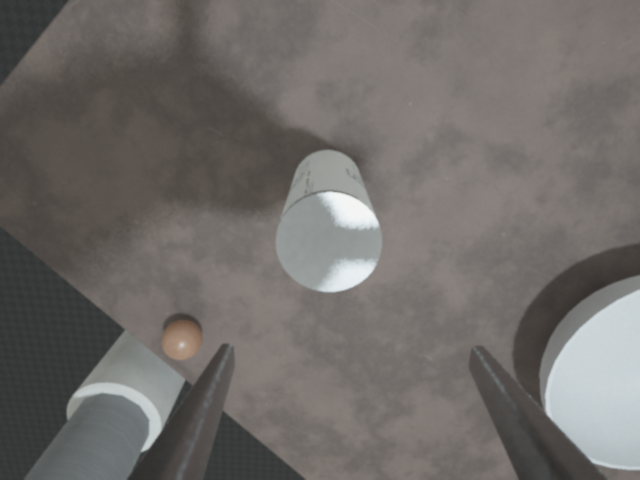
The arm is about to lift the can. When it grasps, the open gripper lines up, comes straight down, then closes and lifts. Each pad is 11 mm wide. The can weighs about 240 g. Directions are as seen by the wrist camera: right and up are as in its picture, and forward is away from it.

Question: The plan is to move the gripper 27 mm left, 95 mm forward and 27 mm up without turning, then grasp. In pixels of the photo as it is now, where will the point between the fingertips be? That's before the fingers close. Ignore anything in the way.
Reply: [293, 264]

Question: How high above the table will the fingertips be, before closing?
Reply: 106 mm

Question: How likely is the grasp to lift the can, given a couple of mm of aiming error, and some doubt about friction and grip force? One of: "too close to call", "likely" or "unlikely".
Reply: unlikely
